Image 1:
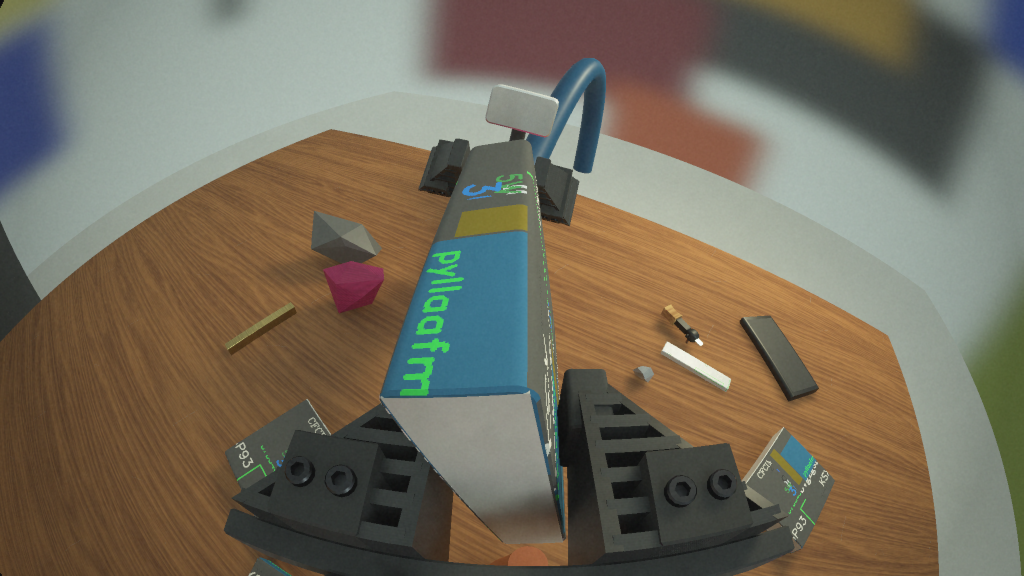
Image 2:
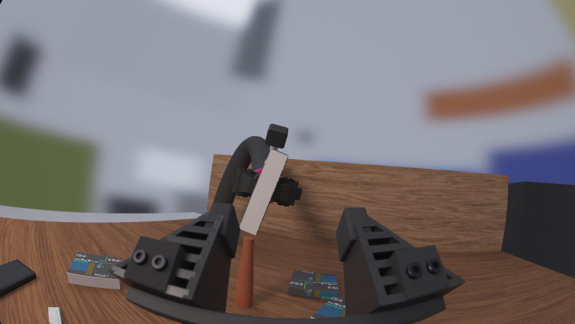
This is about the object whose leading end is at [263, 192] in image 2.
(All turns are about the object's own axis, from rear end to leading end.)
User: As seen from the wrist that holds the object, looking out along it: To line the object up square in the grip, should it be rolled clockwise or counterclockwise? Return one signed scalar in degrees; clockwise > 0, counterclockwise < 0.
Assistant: +10
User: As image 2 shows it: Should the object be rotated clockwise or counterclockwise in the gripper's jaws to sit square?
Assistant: Counterclockwise
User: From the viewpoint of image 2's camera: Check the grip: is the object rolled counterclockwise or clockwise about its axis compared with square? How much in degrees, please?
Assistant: Clockwise, 10°
